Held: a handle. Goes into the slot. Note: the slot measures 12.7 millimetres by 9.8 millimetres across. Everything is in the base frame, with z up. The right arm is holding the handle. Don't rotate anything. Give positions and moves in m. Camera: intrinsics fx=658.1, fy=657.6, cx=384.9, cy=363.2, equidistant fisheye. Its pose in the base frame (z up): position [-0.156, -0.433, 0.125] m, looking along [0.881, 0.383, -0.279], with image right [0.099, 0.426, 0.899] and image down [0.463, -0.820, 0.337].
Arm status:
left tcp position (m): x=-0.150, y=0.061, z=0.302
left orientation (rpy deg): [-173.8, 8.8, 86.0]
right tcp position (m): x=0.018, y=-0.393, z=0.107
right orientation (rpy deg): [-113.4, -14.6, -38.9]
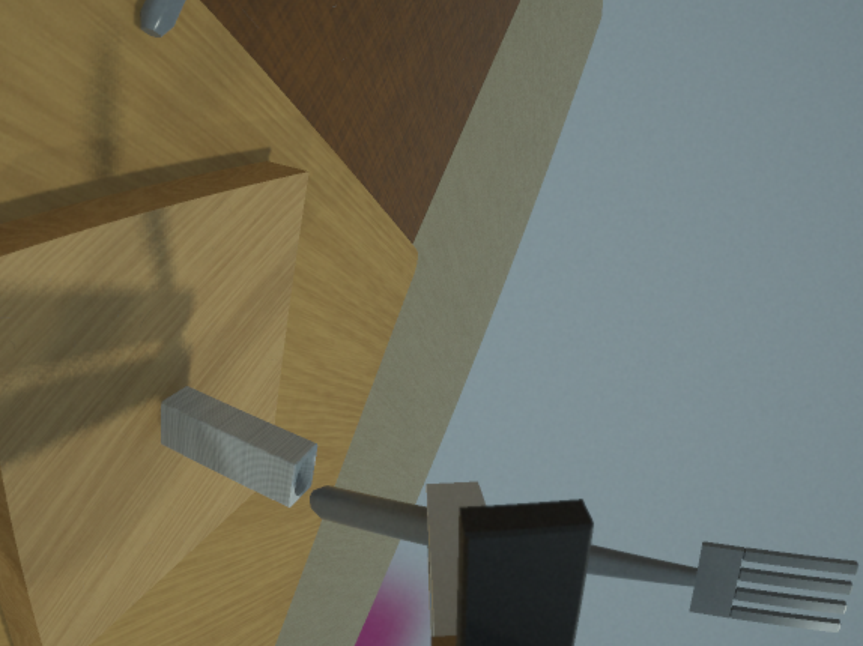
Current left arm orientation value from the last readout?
[-173.8, 8.8, 86.0]
